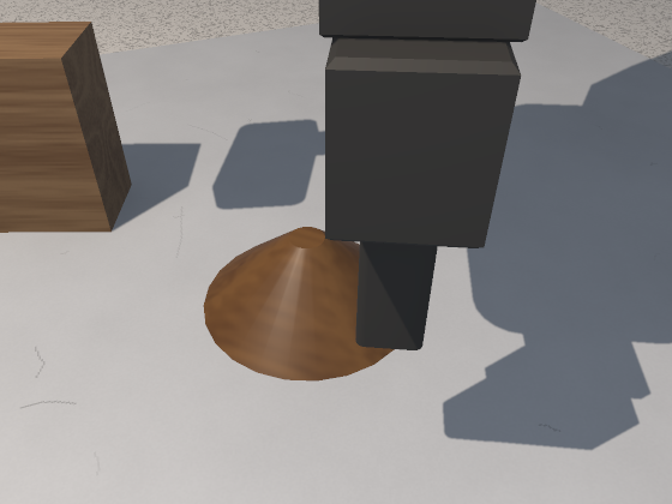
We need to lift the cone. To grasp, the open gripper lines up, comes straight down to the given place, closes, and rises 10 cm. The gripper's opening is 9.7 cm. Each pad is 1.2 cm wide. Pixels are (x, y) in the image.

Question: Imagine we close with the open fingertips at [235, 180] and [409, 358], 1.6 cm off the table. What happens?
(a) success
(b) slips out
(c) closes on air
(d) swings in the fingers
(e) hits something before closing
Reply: b
